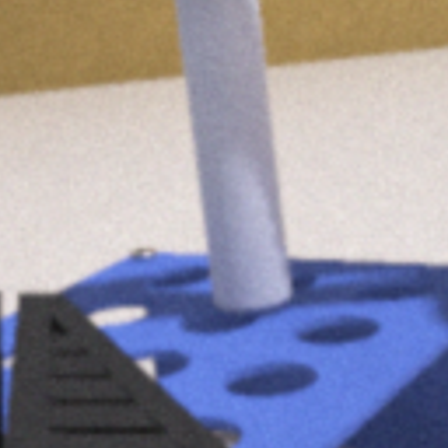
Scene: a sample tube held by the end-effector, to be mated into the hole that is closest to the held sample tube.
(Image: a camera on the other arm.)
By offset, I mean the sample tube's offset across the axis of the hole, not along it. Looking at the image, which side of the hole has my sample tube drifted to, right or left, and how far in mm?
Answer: Right, 6.8 mm
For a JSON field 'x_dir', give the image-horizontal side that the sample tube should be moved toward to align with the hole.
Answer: left
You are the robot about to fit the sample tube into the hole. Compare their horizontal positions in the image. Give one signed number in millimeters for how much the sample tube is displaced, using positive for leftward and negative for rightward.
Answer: -6.8 mm
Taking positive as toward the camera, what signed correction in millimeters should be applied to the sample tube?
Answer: +4.6 mm
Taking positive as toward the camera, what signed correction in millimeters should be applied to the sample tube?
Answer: +4.6 mm
